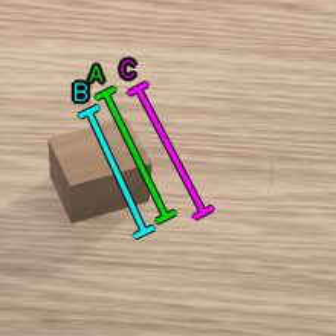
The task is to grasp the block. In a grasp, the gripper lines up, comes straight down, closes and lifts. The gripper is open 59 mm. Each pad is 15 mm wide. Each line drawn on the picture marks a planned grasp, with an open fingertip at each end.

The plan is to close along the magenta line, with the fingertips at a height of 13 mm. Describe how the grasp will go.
The fingers miss it, and close on air.
